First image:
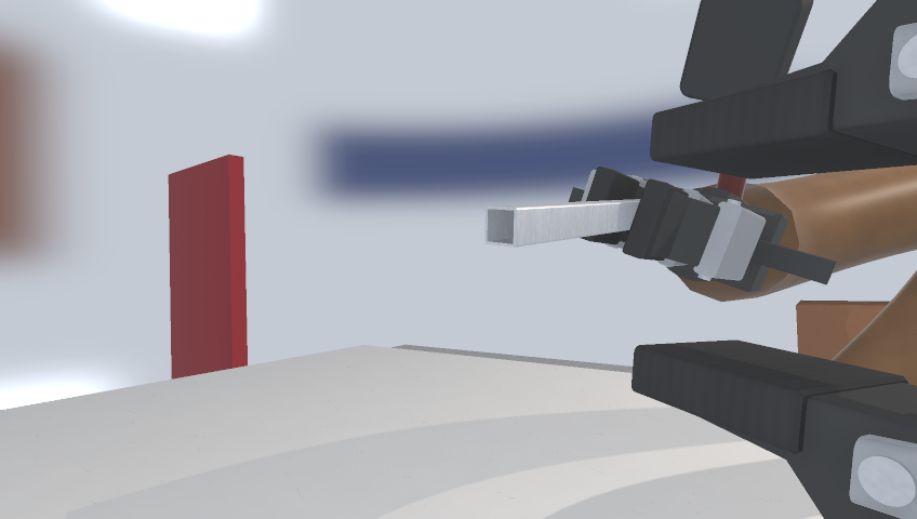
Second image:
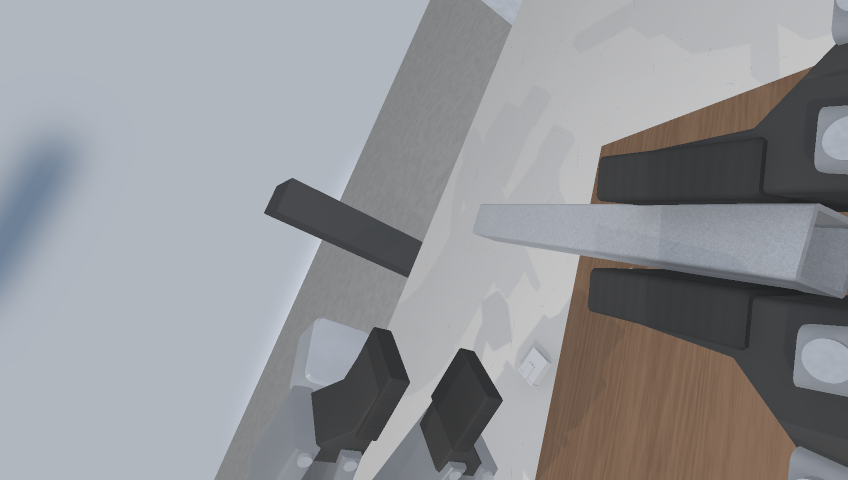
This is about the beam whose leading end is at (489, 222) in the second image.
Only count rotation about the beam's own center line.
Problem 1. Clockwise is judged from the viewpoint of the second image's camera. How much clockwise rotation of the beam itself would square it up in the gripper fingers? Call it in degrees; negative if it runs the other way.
-13
